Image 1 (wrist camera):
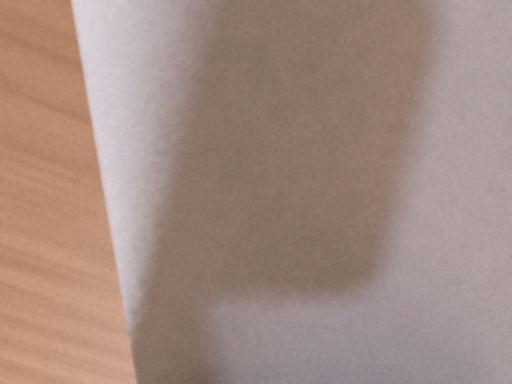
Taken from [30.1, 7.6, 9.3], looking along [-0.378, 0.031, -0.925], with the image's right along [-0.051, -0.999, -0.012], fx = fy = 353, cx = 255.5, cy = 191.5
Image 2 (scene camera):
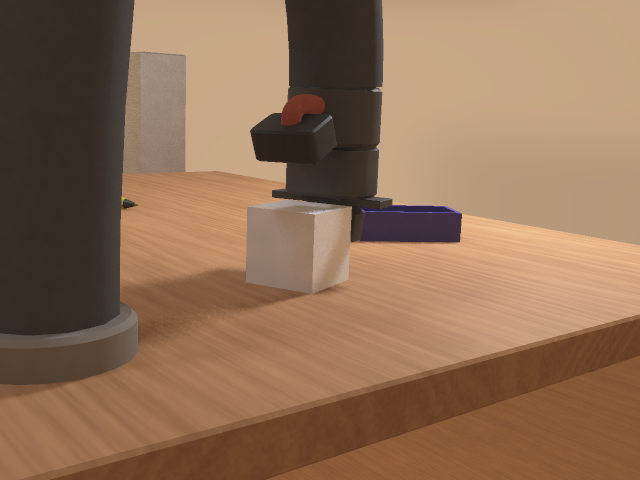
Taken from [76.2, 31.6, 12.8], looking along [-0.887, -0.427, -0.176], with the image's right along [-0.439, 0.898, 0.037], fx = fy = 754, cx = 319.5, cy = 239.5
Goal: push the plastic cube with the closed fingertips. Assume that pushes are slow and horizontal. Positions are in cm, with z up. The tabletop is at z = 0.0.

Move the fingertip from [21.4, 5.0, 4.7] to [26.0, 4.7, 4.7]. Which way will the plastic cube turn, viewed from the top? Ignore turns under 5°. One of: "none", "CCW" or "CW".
CCW
